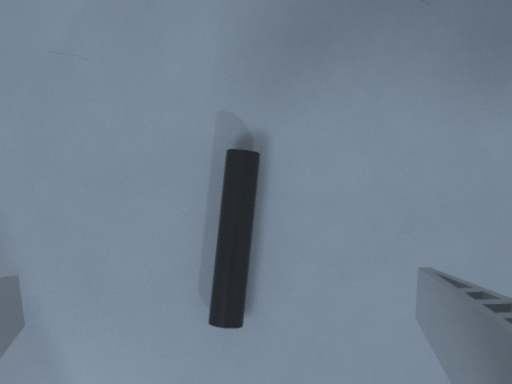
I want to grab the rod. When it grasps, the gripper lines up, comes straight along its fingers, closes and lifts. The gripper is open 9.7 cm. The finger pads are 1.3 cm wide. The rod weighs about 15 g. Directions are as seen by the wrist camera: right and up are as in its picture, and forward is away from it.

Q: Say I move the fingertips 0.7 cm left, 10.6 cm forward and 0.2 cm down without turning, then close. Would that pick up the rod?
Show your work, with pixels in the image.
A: Open fingertips: (118, 254) and (325, 250)
Their height above the table: 0.9 cm
Way in: clear.
The fingers overlap it by 0.9 cm from their tips.
Width at the pads: 1.7 cm
Once gripped, the pads press on it about 10° from head-on.
Weight: about 15 g
Center of mass: (234, 237)
The pads can hold that.
Answer: Yes.

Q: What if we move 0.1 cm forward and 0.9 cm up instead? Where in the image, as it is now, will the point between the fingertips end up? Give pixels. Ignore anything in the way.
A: (219, 257)

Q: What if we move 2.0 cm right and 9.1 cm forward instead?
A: (281, 252)

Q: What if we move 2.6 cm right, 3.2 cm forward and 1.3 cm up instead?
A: (309, 233)
